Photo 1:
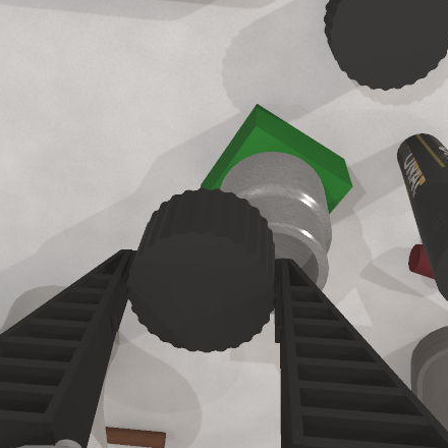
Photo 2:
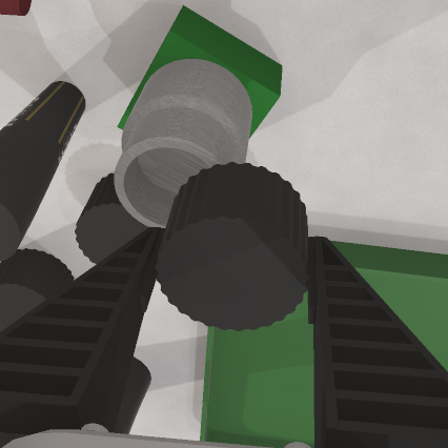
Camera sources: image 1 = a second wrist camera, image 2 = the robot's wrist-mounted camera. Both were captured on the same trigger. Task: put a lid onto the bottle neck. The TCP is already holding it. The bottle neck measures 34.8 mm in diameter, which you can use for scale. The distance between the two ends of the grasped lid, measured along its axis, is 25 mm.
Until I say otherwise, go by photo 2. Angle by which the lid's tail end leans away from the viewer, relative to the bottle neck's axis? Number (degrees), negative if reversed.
0

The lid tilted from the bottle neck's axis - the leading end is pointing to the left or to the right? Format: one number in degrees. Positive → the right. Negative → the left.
0

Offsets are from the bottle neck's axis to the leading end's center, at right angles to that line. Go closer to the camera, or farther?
Closer.

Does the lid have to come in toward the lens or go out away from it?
in
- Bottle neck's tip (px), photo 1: (272, 271)
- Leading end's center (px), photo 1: (208, 246)
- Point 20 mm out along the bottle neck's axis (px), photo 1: (273, 311)
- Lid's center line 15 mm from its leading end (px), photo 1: (203, 274)
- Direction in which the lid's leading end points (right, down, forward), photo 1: [0.12, -0.48, 0.87]
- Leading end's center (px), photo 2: (239, 219)
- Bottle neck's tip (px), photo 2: (171, 189)
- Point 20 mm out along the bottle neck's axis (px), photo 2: (157, 232)
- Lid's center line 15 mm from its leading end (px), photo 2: (234, 252)
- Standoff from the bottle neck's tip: 1.4 mm
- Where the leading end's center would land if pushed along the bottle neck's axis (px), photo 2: (239, 216)
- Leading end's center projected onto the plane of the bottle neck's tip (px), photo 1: (209, 244)
